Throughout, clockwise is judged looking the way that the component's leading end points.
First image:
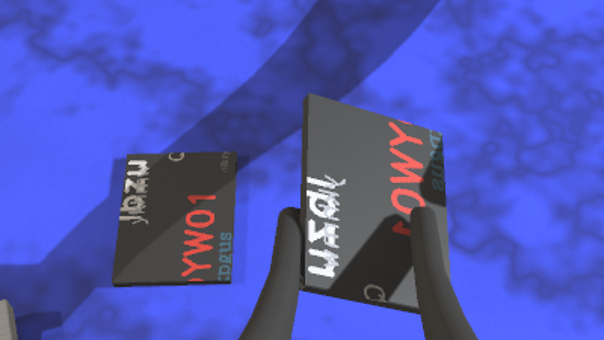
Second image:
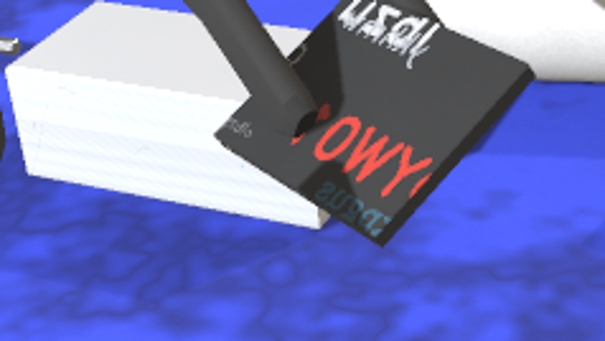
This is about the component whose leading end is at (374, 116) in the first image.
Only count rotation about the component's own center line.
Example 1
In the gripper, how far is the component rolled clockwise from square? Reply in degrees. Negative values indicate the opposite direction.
+28
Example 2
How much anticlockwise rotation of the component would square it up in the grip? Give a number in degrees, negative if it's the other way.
+28
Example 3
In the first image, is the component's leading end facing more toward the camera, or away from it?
away
